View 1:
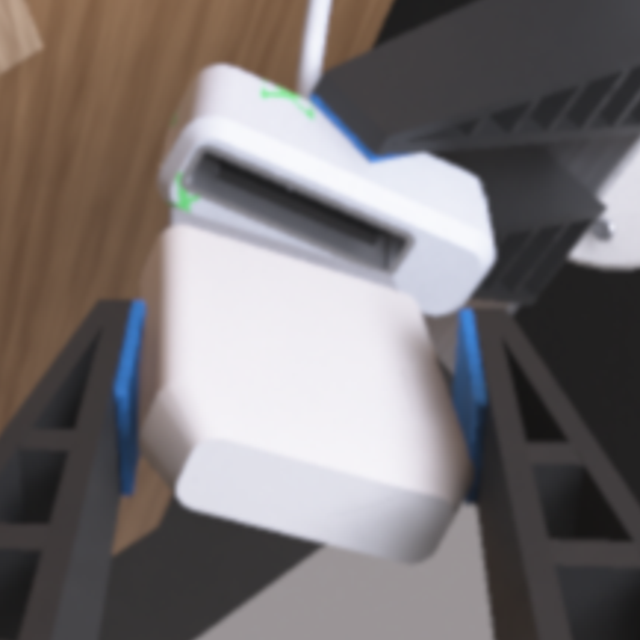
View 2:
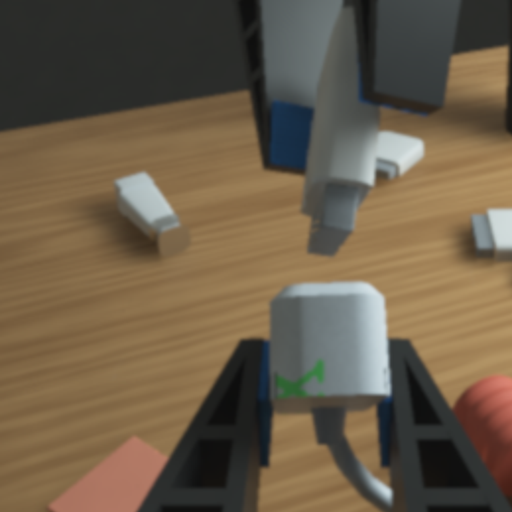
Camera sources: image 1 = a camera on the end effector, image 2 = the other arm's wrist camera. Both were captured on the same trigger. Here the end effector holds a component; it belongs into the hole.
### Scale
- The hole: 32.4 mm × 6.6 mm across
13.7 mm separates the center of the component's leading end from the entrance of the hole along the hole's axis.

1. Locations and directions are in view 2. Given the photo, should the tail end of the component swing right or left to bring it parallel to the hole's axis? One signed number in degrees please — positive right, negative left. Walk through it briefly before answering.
Leading end at (327, 243)
30 mm back along its center line: (346, 96)
If it were straight, that would be at (321, 99)
The difference has a component of 24.6 px right
At about 4.93 px/mm, that's 24.6 / 4.93 = 5.0 mm
Its tail end leans asin(5.0 / 30) = 10° that way, so its leading end points left
So: -10
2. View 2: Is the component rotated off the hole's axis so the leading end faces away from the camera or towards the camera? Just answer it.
away
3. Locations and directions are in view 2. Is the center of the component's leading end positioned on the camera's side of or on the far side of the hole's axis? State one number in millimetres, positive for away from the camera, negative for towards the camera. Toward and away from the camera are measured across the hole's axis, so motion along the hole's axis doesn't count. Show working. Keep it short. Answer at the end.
View 2: leading end at (327, 243), hole at (325, 313)
View 1: leading end at (276, 259), hole at (298, 211)
Let g be the gap along the axis, d the offset away from view 2's camera, and s the offset to the right in view 2
s ≈ 1.0 mm
In view 2 it looks 13.0 mm out along the axis: 0.99 g - 0.16 d = 13.0
In view 1 it looks -2.6 mm across the axis (right is positive): -0.89 d + 0.46 s = -2.6
Solving: g = 13.7 mm, d = 3.4 mm
So: 3.4
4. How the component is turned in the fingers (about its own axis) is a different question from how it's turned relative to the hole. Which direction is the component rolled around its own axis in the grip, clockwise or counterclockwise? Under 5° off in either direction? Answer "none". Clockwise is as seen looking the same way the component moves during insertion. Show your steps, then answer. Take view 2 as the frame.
Across its leading end, its midline runs from (312, 241) to (342, 245)
Square in the fingers, that would run from (314, 240) to (341, 246)
So it's rolled about 22° clockwise
So: clockwise
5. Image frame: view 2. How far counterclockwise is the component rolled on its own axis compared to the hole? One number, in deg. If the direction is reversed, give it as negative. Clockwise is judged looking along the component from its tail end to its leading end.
4
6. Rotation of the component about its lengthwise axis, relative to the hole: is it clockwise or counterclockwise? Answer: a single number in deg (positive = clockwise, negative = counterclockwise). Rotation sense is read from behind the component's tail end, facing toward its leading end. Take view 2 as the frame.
-4
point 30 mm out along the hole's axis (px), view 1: (290, 366)
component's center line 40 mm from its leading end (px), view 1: (313, 480)
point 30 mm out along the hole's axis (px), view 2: (318, 156)
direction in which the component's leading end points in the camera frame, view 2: [-0.13, 0.94, -0.31]
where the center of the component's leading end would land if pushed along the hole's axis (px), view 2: (330, 316)
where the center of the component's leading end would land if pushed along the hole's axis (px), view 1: (280, 196)
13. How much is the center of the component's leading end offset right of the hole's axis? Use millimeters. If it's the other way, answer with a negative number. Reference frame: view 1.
-2.6
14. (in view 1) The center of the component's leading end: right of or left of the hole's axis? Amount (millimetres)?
left, 2.6 mm
